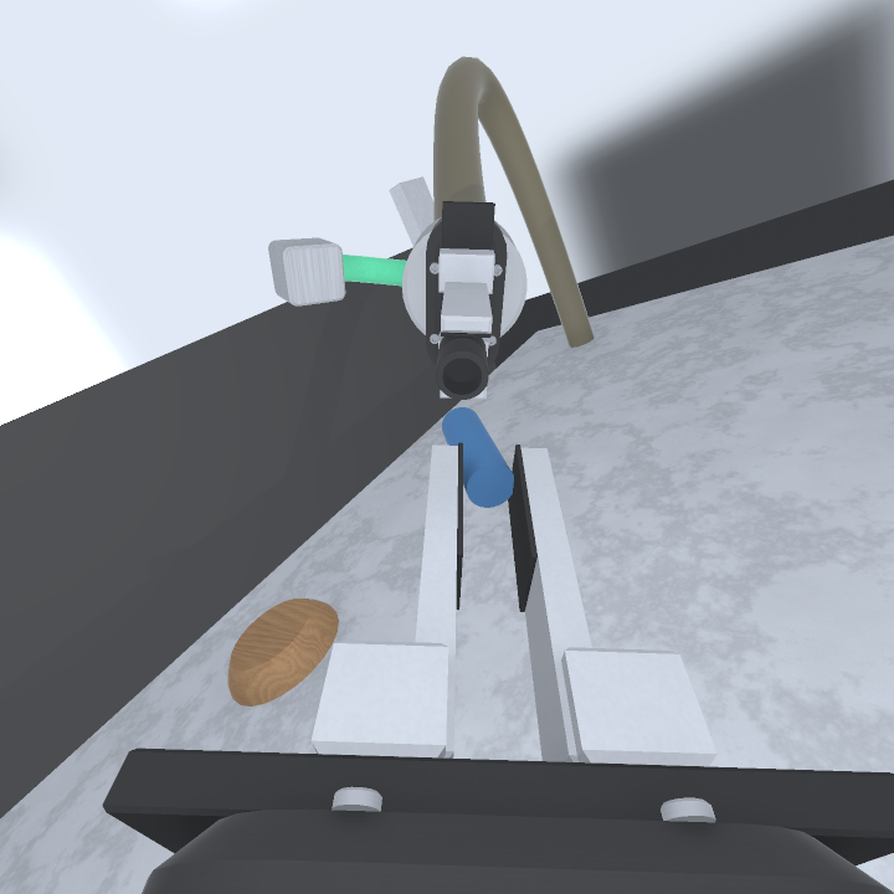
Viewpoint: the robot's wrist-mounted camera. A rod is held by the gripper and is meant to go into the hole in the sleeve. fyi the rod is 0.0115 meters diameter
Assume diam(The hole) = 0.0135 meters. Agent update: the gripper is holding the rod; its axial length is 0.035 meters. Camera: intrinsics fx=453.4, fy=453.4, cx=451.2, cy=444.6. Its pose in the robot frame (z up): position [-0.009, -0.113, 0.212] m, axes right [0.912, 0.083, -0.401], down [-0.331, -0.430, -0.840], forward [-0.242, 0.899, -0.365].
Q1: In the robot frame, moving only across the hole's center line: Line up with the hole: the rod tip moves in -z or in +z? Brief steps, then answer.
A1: Move right ≈ 0.3 mm, along [0.91, 0.06, -0.40]
Move away from the camera ≈ -4.0 mm, along [-0.40, 0.14, -0.90]
z: 0.3 × -0.4 + -4.0 × -0.9 = 3.5 mm
Final answer: +z
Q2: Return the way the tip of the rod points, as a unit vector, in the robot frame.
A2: [-0.23, 0.96, 0.12]
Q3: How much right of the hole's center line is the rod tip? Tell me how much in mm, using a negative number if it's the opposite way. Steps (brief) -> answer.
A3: Tip at (460, 425), hole at (462, 376)
Gap along the axis ≈ 25.0 mm
Pushed straight in, it lands at (461, 387)
Its miss has a component of 0.8 px left
Scale that way ≈ 2.96 px/mm
Offset = 0.8 / 2.96 = 0.3 mm
Final answer: -0.3
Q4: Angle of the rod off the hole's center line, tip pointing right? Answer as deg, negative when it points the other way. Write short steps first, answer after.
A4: Tip at (460, 425)
30 mm back along its center line: (486, 476)
If it were straight, that would be at (460, 489)
The difference has a component of 25.6 px right
At about 4.2 px/mm, that's 25.6 / 4.2 = 6.1 mm
Its rear end leans asin(6.1 / 30) = 12° that way, so its tip points left
Final answer: -12
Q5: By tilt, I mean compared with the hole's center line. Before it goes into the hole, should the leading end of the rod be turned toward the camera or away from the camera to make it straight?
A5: toward
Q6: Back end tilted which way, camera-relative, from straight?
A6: Toward the camera.
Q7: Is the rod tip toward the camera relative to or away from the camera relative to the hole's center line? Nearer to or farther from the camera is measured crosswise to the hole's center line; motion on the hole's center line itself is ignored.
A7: away
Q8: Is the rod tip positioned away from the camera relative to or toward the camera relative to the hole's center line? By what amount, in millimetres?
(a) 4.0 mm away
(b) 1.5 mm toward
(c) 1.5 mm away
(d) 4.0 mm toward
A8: a
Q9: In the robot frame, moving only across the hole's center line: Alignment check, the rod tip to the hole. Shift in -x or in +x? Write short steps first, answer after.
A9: Move right ≈ 0.3 mm, along [0.91, 0.06, -0.40]
Move away from the camera ≈ -4.0 mm, along [-0.40, 0.14, -0.90]
x: 0.3 × 0.91 + -4.0 × -0.4 = 1.9 mm
Final answer: +x
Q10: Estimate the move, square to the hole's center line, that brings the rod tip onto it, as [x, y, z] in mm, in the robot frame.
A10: [1.9, -0.5, 3.5]
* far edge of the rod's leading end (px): (461, 442)
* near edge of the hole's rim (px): (462, 358)
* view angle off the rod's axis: 27 degrees
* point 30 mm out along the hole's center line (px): (461, 422)
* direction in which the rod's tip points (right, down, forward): [-0.18, -0.44, 0.88]
